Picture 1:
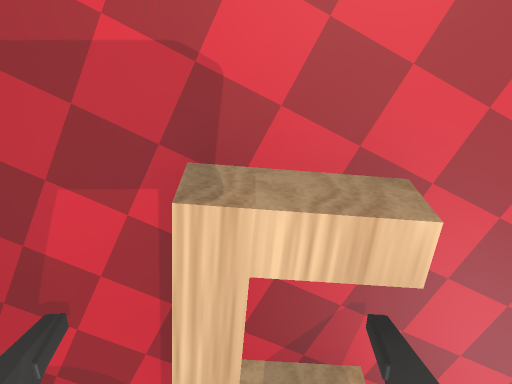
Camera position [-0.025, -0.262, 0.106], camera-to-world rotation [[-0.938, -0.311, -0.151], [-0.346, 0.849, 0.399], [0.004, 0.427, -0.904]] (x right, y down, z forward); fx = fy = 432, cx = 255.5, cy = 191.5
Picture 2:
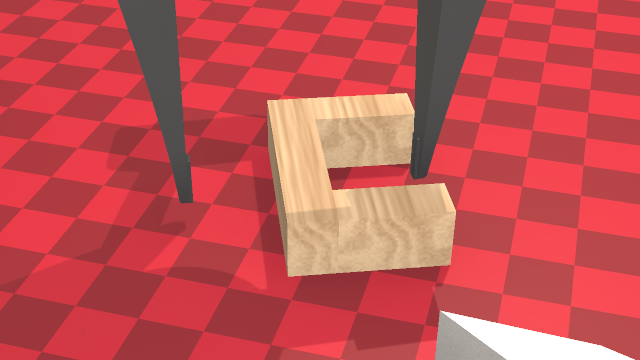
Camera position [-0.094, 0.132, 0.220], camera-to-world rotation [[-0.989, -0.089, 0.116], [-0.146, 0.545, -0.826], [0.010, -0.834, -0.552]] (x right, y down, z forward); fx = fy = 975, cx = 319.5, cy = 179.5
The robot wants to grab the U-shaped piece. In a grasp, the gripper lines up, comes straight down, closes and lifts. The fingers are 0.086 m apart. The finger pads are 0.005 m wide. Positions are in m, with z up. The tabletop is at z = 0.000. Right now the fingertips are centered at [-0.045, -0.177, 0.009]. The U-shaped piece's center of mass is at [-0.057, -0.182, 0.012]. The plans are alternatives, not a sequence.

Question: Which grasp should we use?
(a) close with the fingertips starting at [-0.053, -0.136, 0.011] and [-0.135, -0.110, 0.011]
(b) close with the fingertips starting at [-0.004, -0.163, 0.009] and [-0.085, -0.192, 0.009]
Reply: (b)

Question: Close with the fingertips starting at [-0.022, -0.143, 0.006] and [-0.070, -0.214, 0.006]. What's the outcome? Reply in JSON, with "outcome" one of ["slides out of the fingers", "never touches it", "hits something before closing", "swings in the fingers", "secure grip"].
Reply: {"outcome": "hits something before closing"}

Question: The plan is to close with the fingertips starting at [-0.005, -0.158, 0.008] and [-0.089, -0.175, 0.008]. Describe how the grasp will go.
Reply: It's held firmly, and lifts cleanly.

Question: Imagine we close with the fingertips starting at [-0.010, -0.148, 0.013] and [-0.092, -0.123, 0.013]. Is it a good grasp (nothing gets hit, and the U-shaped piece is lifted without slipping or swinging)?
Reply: No

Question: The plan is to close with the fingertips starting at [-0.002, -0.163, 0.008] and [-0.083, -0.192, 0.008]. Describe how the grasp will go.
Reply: It's held firmly, and lifts cleanly.

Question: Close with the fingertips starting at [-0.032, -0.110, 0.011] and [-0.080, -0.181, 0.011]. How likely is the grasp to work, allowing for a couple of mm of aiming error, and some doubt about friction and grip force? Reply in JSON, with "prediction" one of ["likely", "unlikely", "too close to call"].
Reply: {"prediction": "likely"}
